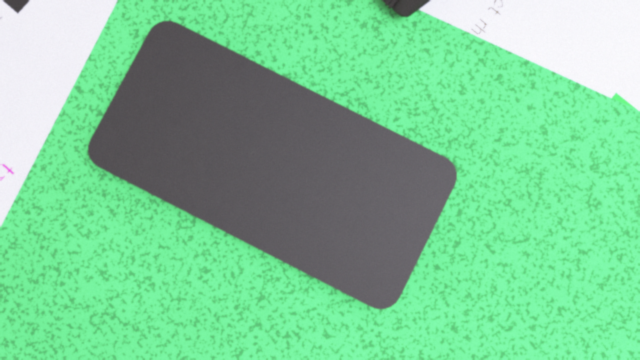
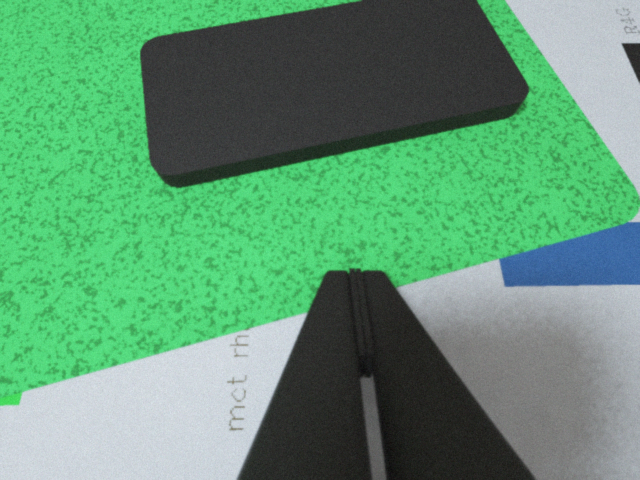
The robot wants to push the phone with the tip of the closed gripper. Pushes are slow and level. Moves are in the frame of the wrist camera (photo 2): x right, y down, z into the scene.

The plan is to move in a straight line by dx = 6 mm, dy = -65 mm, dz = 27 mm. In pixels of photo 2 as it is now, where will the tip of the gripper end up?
(364, 96)

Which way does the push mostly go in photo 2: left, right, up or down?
up

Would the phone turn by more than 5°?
Yes.

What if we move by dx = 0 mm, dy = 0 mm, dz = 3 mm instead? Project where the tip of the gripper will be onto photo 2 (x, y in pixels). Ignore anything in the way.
(353, 278)

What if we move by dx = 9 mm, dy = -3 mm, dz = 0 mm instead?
(384, 267)
